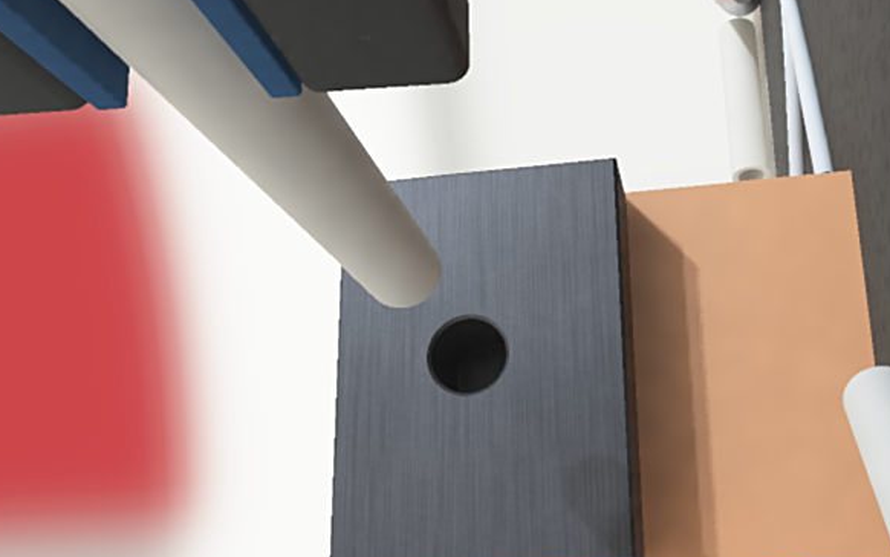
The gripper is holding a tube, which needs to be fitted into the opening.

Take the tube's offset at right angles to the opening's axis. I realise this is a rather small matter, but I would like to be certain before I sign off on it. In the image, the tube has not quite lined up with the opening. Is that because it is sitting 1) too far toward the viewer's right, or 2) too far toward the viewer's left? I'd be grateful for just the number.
1
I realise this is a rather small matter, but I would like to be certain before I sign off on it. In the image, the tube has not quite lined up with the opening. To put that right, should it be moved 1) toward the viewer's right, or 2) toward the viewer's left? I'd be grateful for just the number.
2
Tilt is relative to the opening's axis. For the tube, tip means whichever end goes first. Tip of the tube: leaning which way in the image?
Left
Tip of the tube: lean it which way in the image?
Right
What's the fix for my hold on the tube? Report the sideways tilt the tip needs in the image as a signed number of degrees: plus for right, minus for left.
5.1°
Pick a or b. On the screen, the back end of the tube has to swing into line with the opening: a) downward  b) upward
b
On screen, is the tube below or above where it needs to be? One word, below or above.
above
